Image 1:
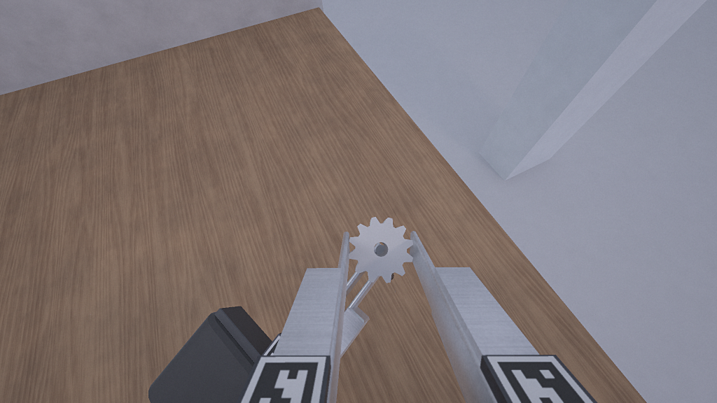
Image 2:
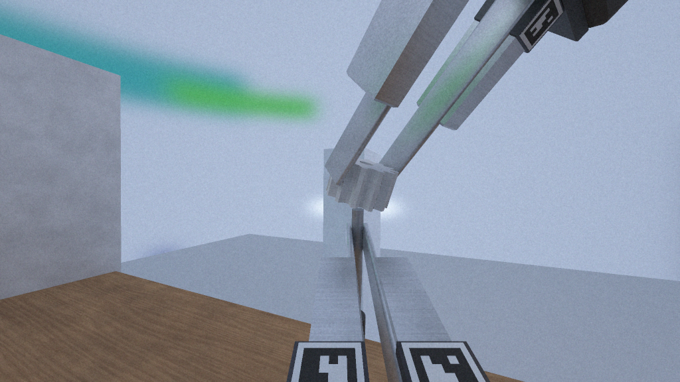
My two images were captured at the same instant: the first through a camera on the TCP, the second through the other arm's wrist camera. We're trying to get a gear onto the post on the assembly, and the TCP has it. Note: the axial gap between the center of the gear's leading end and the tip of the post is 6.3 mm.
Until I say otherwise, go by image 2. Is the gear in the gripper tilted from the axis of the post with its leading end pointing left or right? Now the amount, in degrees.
14° left

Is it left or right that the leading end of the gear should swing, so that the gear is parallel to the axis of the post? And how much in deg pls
14° right

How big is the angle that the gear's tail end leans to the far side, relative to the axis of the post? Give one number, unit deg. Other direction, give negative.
-5

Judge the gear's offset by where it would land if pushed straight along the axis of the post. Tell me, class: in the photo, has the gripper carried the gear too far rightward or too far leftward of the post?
It has carried it too far leftward.

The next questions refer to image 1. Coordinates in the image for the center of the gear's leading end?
(378, 247)

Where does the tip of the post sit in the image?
(381, 250)

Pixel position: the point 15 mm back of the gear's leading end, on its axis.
(380, 248)

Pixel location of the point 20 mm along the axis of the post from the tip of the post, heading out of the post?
(379, 243)

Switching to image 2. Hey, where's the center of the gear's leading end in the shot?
(356, 198)

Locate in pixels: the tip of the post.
(357, 209)

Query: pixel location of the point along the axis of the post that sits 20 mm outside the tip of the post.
(358, 173)

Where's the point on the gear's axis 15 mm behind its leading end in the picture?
(363, 172)

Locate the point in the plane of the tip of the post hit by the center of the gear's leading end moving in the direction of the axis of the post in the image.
(356, 209)

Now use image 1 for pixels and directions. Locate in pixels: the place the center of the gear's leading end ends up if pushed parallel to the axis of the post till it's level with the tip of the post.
(379, 249)

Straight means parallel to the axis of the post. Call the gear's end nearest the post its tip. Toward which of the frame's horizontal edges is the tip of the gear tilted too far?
Toward the top edge

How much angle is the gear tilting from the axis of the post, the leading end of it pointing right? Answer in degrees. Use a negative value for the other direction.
-7

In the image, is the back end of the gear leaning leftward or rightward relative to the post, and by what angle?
Rightward, 7°
